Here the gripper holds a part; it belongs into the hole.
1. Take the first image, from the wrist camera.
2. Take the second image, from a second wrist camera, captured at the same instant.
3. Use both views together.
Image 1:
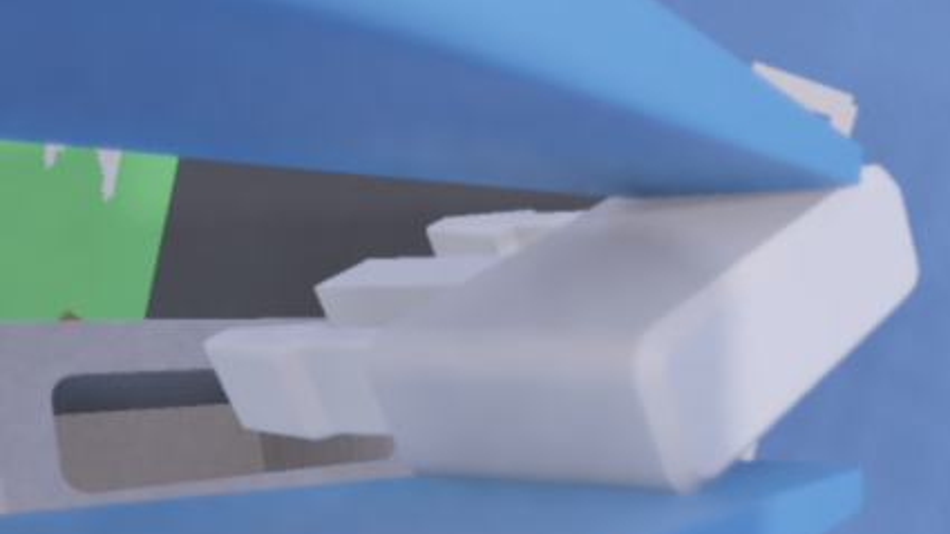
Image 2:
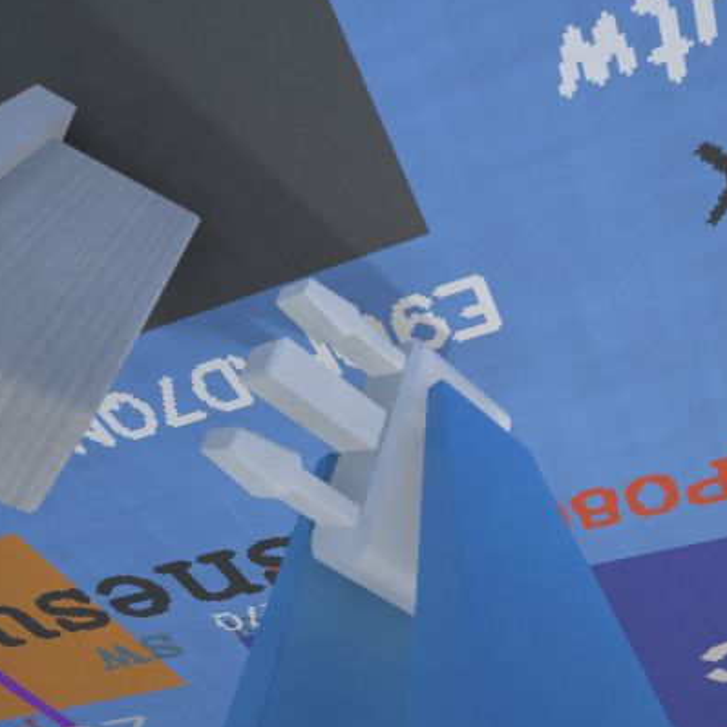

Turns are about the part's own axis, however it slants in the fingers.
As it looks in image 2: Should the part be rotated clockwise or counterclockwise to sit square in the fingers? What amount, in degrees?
counterclockwise, 26°
